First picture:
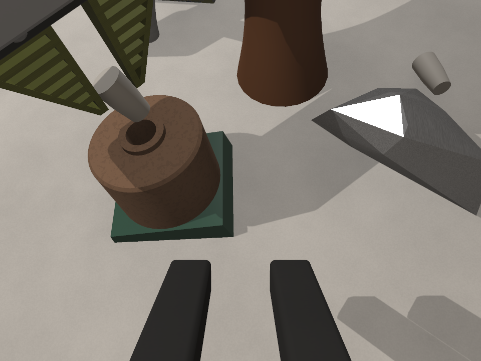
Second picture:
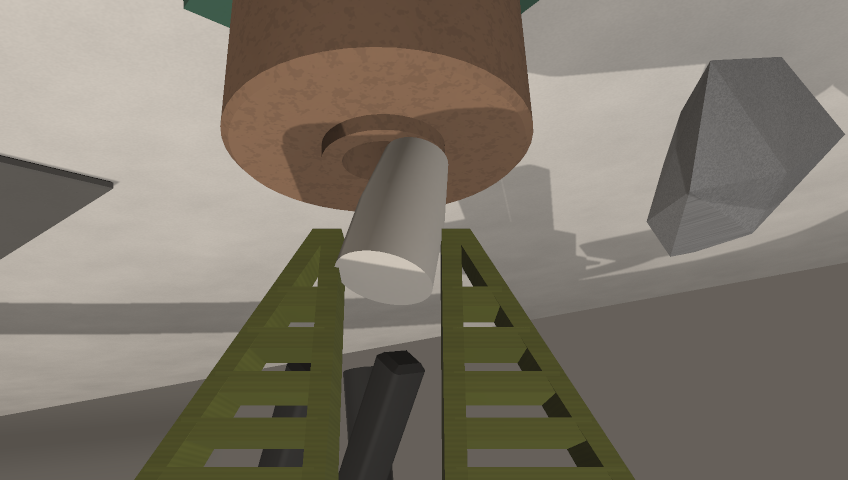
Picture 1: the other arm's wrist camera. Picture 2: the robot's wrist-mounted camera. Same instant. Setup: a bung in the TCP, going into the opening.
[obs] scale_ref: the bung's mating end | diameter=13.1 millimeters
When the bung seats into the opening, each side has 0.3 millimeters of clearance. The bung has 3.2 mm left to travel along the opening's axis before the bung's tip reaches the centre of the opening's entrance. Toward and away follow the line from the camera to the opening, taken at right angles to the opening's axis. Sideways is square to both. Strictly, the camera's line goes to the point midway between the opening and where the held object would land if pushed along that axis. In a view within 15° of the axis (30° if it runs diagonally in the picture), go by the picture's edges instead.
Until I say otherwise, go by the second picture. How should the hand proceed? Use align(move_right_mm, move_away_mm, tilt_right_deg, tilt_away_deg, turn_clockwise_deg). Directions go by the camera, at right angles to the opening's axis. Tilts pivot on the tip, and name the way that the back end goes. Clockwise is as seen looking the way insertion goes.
align(-5.2, 6.4, 13, 12, 0)
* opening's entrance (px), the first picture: [140, 132]
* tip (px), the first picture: [140, 112]
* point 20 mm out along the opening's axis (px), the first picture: [122, 101]
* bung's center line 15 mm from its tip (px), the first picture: [117, 91]
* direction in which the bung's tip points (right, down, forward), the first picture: [0.48, 0.48, 0.74]
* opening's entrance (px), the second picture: [383, 162]
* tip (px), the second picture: [416, 159]
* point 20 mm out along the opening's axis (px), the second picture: [384, 275]
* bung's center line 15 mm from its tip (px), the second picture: [394, 237]
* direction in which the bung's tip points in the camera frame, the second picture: [0.20, -0.81, 0.55]
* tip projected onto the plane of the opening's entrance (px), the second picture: [415, 142]
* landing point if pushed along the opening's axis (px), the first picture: [143, 117]
